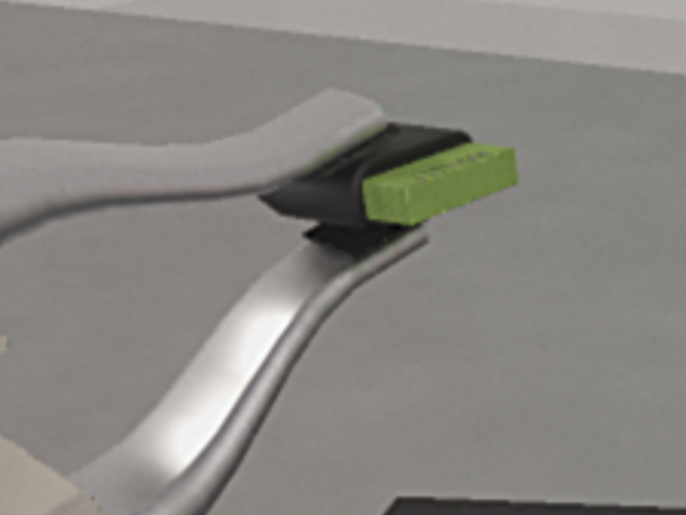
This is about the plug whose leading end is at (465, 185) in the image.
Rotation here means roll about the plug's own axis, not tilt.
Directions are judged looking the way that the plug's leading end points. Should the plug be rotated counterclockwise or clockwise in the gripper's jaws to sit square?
clockwise
